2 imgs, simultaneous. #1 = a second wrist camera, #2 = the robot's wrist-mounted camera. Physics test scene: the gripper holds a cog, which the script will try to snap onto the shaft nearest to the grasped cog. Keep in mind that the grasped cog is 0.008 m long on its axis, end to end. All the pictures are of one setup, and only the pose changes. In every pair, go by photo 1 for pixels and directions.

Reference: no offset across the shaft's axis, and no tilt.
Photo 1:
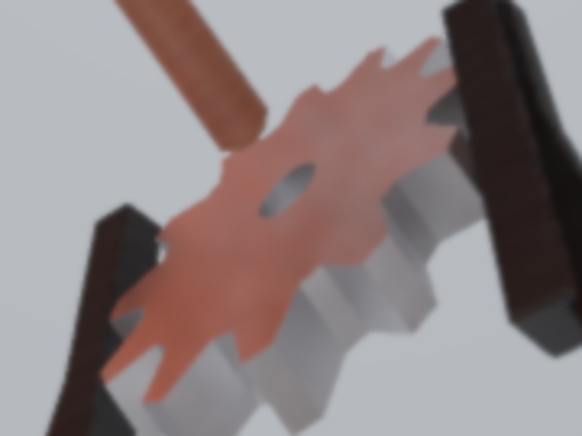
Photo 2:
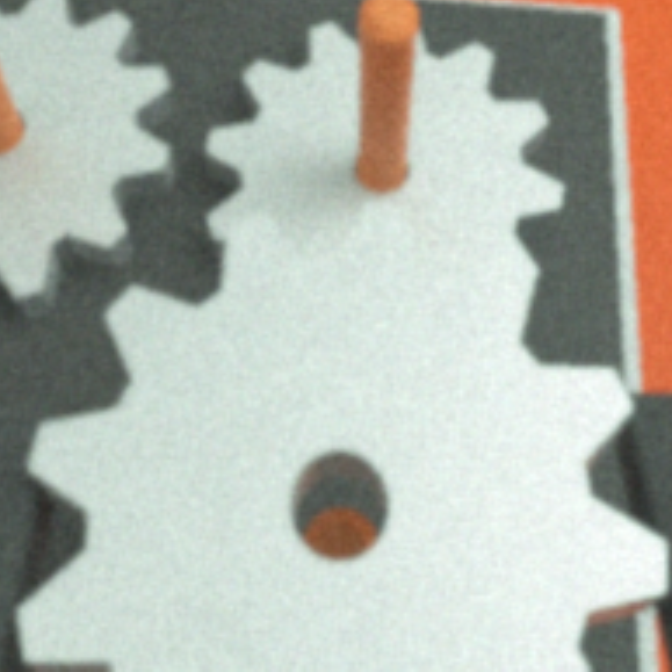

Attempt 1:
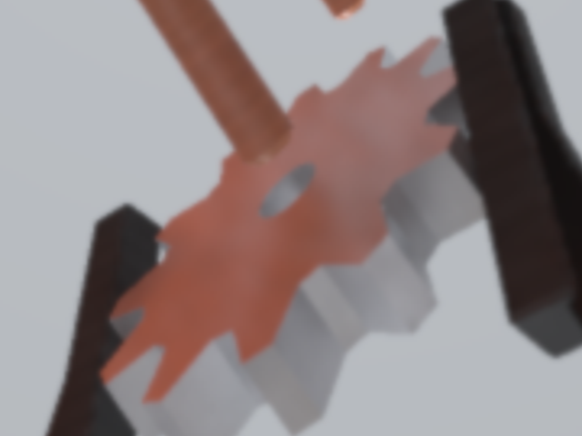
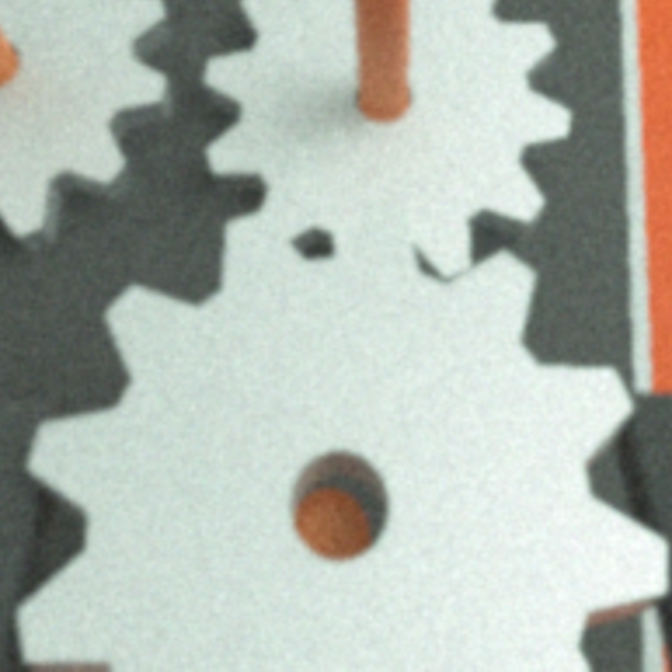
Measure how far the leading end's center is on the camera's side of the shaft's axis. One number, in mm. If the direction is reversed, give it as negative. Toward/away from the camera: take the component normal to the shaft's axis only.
-0.7
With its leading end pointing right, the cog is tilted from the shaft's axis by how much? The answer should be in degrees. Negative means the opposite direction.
-2.2
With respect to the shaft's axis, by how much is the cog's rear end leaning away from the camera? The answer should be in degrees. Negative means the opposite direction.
7.4
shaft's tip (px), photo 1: (274, 152)

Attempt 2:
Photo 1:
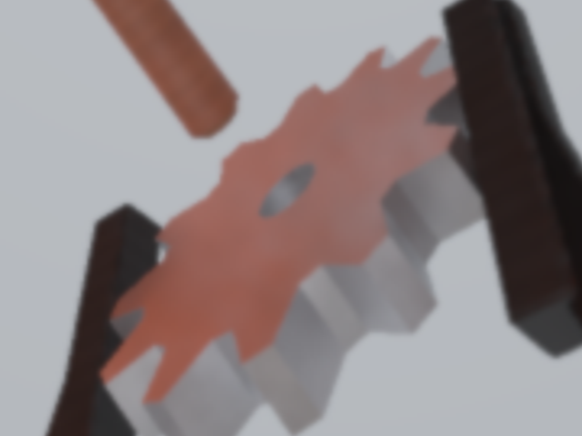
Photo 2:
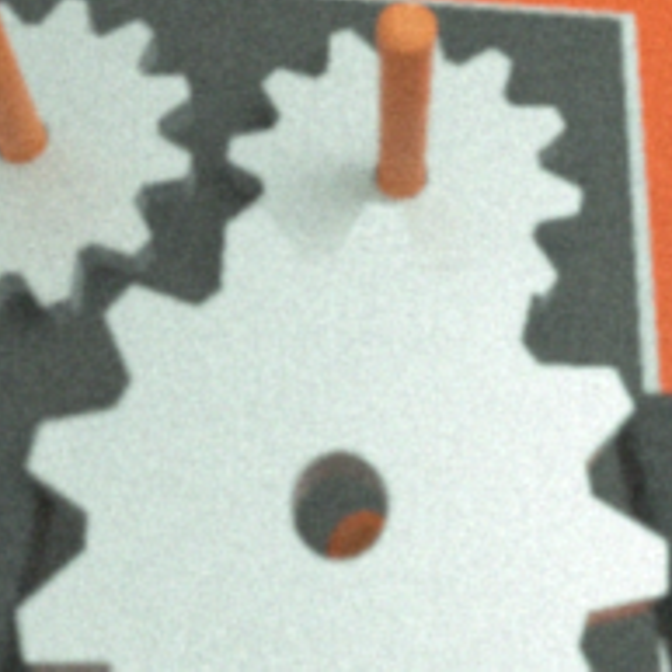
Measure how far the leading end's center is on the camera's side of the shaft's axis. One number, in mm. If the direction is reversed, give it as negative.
1.5
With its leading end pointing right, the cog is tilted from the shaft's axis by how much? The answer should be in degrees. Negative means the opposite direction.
0.6
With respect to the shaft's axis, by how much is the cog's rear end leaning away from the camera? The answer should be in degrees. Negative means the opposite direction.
0.5
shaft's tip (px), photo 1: (221, 124)

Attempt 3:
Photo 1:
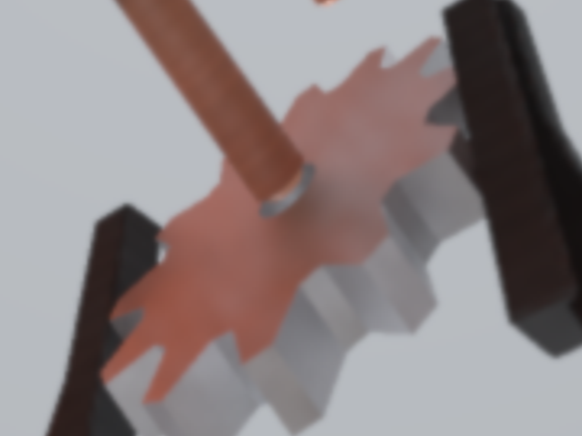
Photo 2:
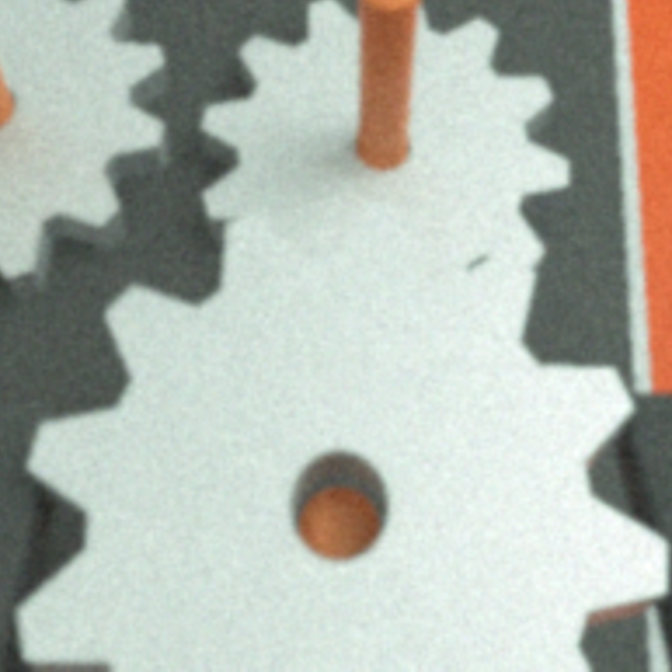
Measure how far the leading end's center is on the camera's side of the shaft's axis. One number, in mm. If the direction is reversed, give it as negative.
0.0
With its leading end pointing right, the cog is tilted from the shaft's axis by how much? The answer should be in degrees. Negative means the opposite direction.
0.0
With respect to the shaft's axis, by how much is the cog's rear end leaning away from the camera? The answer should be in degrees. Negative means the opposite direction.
0.1
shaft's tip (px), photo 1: (286, 186)
